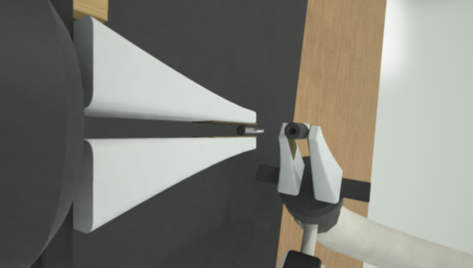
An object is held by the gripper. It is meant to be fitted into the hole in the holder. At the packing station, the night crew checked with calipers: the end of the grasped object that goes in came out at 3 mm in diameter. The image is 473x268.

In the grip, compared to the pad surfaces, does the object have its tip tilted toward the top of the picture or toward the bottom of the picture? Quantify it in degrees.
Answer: 0°
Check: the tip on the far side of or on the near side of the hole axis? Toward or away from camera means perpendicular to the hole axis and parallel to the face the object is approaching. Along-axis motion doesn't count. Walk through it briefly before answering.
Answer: Tip at (261, 130), hole at (292, 130)
Gap along the axis ≈ 25.4 mm
Pushed straight in, it lands at (281, 131)
Its miss has a component of 10.3 px to the far side
Scale that way ≈ 1.49 px/mm
Offset = 10.3 / 1.49 = 6.9 mm
=> Far side
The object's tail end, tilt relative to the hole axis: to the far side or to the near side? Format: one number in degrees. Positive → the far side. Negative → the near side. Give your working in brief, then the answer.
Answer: If it were straight, the object would be seen about 30° from end-on
It's seen about 28° from end-on
Its tail end leans 30 - 28 = 2° to the near side, so its tip points to the far side
=> -2
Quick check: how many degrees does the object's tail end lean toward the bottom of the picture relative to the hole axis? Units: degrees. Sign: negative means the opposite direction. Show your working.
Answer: Tip at (261, 130)
20 mm back along its center line: (242, 130)
If it were straight, that would be at (241, 130)
The difference has a component of 0.0 px toward the top of the picture
At about 2.05 px/mm, that's 0.0 / 2.05 = 0.0 mm
Its tail end leans asin(0.0 / 20) = 0° that way
=> 0
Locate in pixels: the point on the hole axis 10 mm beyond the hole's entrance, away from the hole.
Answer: (285, 130)
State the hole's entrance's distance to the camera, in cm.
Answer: 16.6 cm
